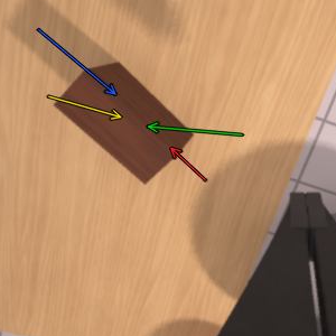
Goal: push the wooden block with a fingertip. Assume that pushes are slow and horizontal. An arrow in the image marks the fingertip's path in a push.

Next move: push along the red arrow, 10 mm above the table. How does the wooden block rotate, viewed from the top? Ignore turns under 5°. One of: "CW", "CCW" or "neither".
neither
